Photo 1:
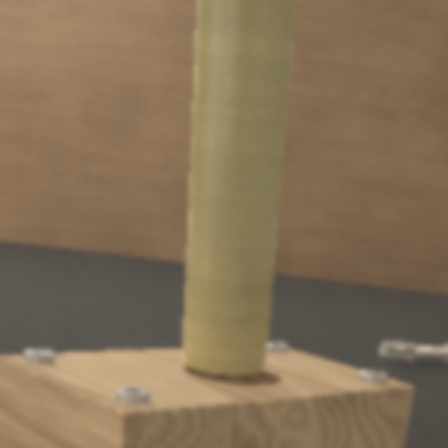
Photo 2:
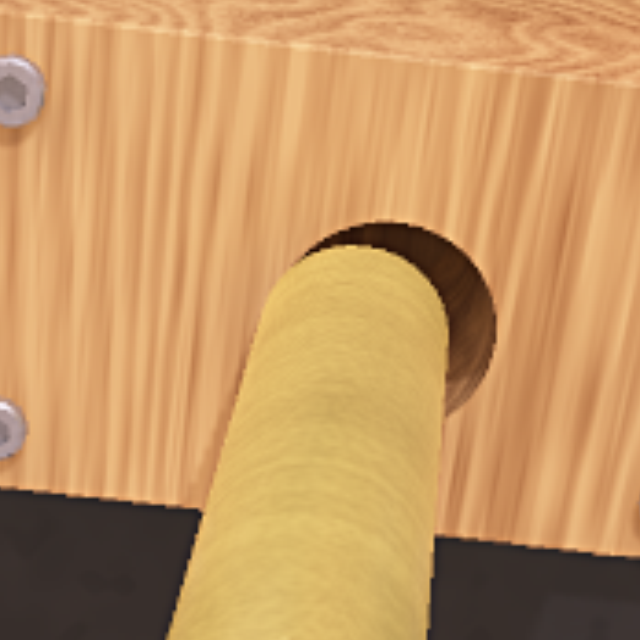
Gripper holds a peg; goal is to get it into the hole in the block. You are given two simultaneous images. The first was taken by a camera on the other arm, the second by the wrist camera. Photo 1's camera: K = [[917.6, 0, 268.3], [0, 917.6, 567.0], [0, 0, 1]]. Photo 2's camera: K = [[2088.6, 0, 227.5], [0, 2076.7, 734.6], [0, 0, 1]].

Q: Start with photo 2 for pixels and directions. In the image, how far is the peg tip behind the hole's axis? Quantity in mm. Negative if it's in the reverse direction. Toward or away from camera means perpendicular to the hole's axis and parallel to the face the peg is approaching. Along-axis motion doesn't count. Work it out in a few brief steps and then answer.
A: Photo 2: tip at x=353, y=337, hole at x=382, y=332
Photo 1: tip at x=224, y=362, hole at x=233, y=373
Let g be the gap along the axis, d the offset away from photo 2's camera, and s the offset to the right in photo 2
s ≈ -2.3 mm
In photo 2 it looks 0.1 mm out along the axis: 0.34 g + 0.94 d + 0.02 s = 0.1
In photo 1 it looks 1.7 mm out along the axis: 0.98 g - 0.12 d + 0.16 s = 1.7
Solving: g = 2.0 mm, d = -0.6 mm
So: -0.6
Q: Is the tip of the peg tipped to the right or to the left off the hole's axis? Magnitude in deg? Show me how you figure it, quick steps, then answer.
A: Tip at x=353, y=337
30 mm back along its center line: x=323, y=505
If it were straight, that would be at x=359, y=498
The difference has a component of 35.9 px to the left
At about 15.72 px/mm, that's 35.9 / 15.72 = 2.3 mm
Its tail end leans asin(2.3 / 30) = 4° that way, so its tip points to the right
So: Right, 4°
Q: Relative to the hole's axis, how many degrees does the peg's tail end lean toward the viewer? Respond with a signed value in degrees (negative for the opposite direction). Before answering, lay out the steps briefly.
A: If it were straight, the peg would be seen about 20° from end-on
It's seen about 21° from end-on
Its tail end leans 21 - 20 = 1° away from the viewer, so its tip points toward the viewer
So: -1
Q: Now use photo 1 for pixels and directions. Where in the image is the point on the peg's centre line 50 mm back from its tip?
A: x=245, y=29
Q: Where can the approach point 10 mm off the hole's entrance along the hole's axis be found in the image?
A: x=239, y=315
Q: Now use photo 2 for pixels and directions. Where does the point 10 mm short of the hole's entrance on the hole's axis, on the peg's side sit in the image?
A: x=386, y=379
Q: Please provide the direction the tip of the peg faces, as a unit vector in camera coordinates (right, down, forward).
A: [0.11, -0.52, 0.85]
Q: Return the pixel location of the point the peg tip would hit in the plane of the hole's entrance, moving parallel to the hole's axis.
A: x=353, y=328
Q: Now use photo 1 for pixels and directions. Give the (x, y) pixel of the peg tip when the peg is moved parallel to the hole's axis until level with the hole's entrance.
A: x=223, y=374
